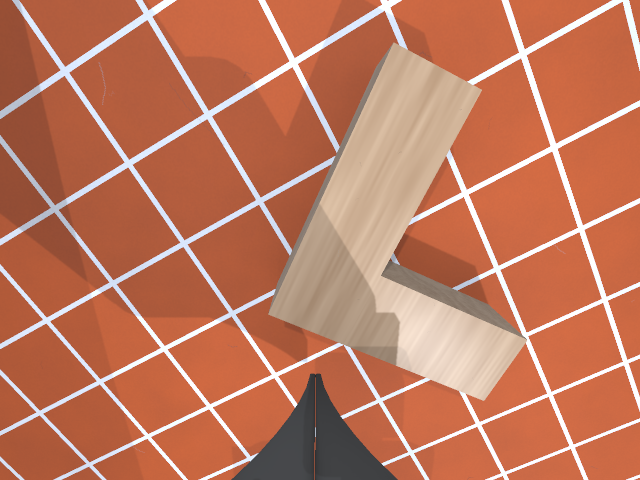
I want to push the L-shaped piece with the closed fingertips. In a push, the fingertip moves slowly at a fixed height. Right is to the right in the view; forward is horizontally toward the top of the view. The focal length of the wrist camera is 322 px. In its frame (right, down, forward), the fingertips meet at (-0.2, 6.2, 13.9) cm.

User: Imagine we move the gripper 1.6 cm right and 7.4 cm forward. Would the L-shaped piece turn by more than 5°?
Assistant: Yes.
